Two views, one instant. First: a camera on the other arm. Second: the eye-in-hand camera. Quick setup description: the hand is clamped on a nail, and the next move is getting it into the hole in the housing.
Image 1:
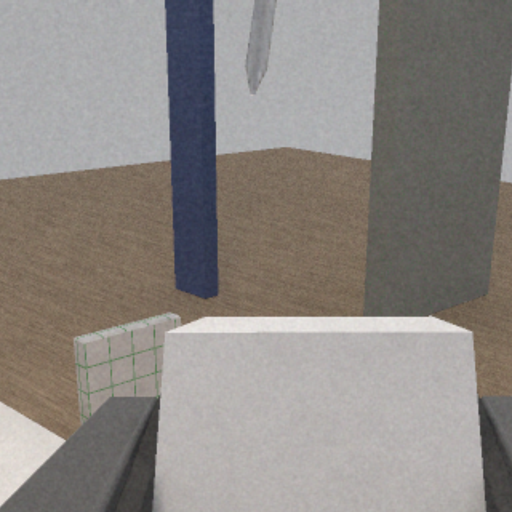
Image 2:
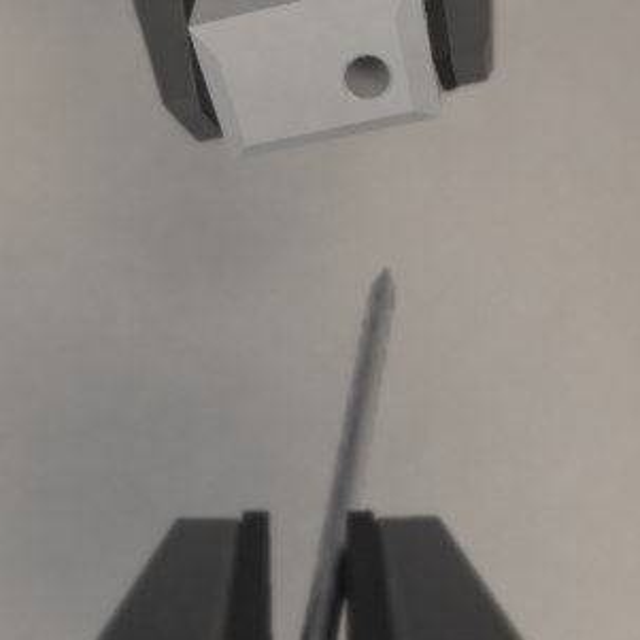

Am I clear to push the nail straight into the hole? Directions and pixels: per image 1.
No. Tilt the nail's back end 5 degrees left and 2 degrees away from the camera, pivoting on its tip. Shift the nail 1 mm right and 3 mm towards the camera. Then slide it straight in.
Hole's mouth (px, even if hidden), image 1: [258, 345]
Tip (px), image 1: [252, 95]
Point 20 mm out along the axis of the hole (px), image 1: [264, 140]
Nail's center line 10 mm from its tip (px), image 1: [264, 12]
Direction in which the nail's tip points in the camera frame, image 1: [-0.09, 0.94, -0.34]
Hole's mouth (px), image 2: [367, 79]
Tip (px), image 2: [387, 268]
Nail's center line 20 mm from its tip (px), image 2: [357, 432]
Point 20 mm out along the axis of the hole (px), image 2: [363, 190]
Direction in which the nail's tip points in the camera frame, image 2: [0.14, -0.70, 0.70]
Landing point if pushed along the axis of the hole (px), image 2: [388, 104]
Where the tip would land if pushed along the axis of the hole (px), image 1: [243, 359]
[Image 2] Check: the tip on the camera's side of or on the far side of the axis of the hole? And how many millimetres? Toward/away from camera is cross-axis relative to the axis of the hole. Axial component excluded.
2 mm to the far side
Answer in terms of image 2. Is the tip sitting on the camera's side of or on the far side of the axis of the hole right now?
Far side
